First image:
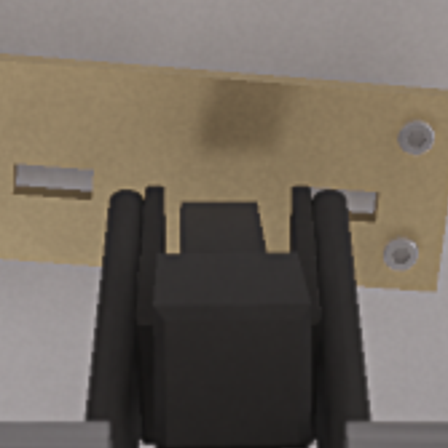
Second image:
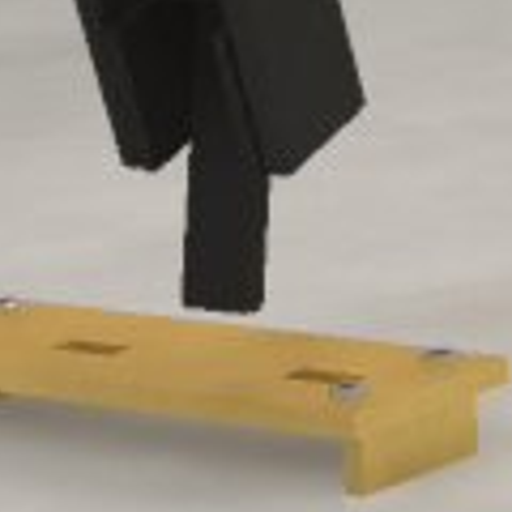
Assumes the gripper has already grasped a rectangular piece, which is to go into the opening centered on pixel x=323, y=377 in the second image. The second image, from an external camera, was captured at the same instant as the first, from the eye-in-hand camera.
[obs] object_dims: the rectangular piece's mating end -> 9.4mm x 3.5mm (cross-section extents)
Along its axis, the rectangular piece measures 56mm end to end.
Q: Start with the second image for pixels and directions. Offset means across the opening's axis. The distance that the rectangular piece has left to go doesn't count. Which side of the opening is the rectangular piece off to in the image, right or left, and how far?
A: Left, 11.4 mm
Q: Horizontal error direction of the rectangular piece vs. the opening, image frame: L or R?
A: L
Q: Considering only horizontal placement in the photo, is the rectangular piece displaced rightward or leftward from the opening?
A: It's displaced leftward.
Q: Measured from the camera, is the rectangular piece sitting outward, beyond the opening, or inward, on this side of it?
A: Outward
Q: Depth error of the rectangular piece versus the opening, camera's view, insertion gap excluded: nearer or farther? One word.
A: farther
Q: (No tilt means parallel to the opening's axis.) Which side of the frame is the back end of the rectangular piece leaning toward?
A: Right
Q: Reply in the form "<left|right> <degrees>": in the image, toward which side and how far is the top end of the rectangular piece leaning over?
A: right 6
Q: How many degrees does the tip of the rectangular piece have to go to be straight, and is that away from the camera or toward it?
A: 5°, away from the camera
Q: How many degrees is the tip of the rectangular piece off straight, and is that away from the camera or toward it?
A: 5°, toward the camera
